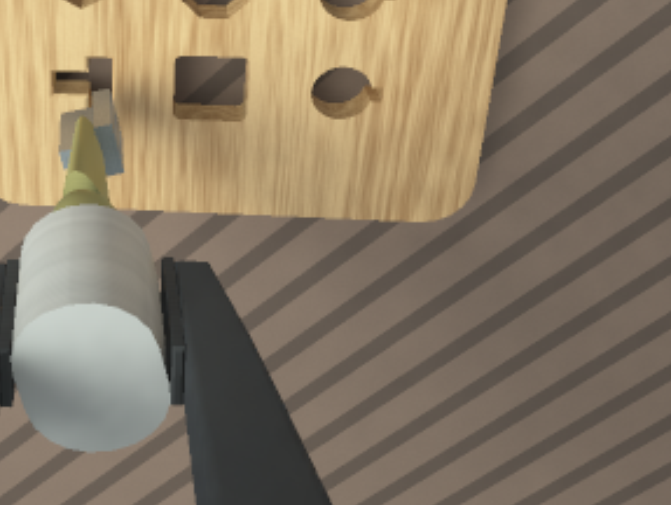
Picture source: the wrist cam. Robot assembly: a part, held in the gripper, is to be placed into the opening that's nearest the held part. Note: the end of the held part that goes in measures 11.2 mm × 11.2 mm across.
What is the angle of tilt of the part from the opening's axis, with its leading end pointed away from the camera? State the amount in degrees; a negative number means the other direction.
2

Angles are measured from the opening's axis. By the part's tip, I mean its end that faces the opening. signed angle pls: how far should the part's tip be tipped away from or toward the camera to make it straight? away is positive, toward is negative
-2°

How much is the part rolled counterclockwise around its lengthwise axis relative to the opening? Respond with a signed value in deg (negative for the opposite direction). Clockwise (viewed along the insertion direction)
13

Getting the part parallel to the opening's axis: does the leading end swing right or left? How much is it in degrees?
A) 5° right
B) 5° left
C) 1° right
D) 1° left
A

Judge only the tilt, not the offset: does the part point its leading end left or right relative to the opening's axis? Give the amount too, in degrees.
5° left

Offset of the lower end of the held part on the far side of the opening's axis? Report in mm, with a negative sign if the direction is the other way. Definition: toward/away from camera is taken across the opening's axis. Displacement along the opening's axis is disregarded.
1.7

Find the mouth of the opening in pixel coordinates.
(82,84)

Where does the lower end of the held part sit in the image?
(89,115)

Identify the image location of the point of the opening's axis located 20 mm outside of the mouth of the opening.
(73,138)

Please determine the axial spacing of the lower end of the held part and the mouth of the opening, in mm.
8.7

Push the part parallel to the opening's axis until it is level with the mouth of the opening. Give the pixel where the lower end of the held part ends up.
(92,93)

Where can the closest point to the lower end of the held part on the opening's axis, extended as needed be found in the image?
(78,106)
